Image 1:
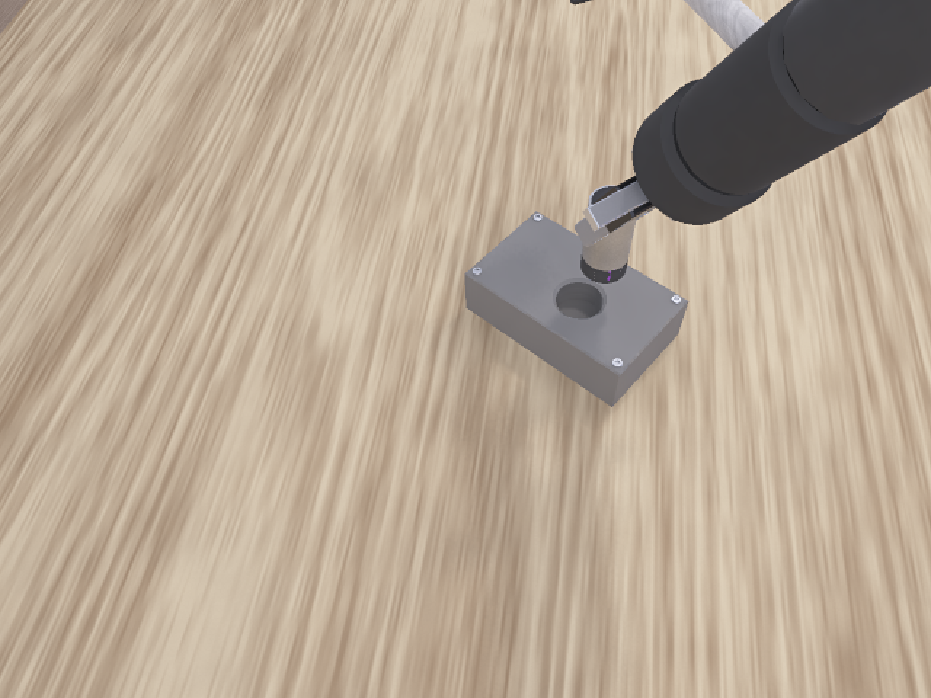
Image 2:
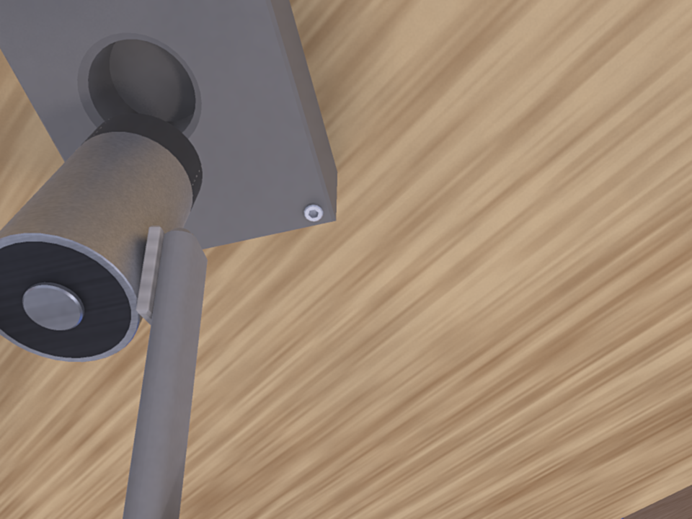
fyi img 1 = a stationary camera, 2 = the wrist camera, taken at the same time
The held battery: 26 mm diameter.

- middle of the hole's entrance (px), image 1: (579, 298)
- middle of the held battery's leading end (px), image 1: (603, 266)
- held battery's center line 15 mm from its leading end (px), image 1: (606, 248)
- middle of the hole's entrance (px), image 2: (140, 96)
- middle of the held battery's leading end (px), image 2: (145, 167)
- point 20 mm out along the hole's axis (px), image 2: (115, 124)
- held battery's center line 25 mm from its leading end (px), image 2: (108, 223)
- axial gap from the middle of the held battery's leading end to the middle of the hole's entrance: 29.3 mm
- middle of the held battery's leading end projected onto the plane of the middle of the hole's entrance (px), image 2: (176, 120)
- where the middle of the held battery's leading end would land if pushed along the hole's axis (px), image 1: (597, 298)
